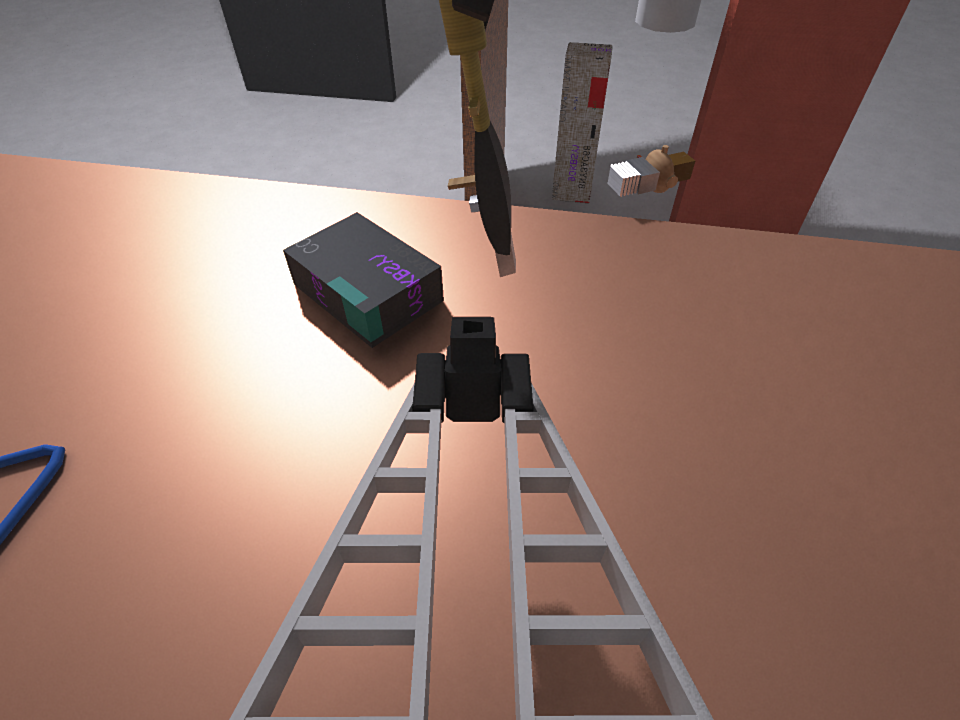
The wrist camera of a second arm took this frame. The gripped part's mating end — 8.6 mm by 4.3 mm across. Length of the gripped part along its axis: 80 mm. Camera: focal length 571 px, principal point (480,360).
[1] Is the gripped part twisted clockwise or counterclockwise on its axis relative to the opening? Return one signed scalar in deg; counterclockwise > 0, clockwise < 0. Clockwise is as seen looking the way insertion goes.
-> -5

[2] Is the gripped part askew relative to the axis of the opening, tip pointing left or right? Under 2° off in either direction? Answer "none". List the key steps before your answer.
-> Tip at (508,268)
50 mm back along its center line: (473,74)
If it were straight, that would be at (514,63)
The difference has a component of 40.6 px left
At about 4.38 px/mm, that's 40.6 / 4.38 = 9.3 mm
Its rear end leans asin(9.3 / 50) = 11° that way, so its tip points right
Answer: right

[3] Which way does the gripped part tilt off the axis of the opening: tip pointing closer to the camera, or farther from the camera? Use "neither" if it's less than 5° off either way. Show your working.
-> If it were straight, the gripped part would be seen about 76° from end-on
It's seen about 58° from end-on
Its rear end leans 76 - 58 = 18° closer to the camera, so its tip points farther from the camera
Answer: farther

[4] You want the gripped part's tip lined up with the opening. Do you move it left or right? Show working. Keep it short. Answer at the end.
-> Tip at (508,268), opening at (473,326)
Gap along the axis ≈ 12.2 mm
Pushed straight in, it lands at (507,310)
Its miss has a component of 33.6 px right
Scale that way ≈ 3.68 px/mm
Offset = 33.6 / 3.68 = 9.1 mm
Answer: left

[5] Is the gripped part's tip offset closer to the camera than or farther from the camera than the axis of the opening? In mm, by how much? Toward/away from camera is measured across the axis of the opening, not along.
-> farther, 13.7 mm

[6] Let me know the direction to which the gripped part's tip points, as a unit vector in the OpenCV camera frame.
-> [0.19, 0.74, 0.65]
